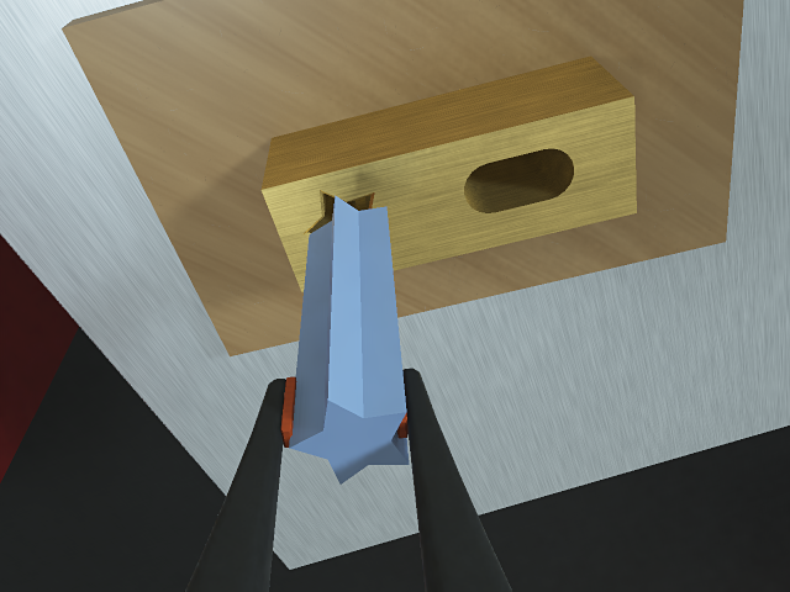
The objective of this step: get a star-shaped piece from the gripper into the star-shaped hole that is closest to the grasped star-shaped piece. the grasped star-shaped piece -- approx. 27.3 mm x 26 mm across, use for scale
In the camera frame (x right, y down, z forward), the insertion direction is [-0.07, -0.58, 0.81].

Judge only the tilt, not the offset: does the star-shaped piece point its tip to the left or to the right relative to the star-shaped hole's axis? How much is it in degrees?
1° right

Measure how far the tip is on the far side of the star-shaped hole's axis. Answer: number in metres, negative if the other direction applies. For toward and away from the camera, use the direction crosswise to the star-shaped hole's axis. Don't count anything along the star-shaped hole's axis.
-0.0104

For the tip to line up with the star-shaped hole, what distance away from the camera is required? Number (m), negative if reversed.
0.0104

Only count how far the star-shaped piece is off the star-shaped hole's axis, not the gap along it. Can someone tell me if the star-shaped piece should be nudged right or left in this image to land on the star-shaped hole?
It should be nudged left.

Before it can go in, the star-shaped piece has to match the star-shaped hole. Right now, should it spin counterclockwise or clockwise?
counterclockwise

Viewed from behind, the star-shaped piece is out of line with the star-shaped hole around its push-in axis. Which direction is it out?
Clockwise

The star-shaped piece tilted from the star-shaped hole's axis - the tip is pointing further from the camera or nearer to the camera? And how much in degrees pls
0°

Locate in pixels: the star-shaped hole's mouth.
x=345, y=224

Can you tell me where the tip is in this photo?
x=352, y=231

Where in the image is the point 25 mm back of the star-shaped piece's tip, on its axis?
x=353, y=274

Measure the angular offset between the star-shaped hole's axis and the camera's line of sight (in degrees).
29

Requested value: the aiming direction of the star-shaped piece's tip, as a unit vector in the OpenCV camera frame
[-0.06, -0.59, 0.81]

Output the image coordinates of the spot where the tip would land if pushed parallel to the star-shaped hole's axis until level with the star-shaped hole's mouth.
x=351, y=198
